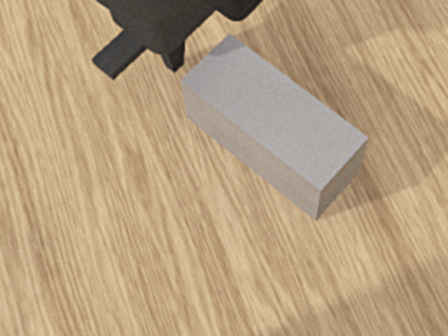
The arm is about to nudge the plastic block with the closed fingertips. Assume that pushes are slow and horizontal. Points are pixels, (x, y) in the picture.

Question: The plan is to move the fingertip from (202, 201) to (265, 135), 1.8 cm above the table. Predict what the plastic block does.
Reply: It slides along with almost no turn.
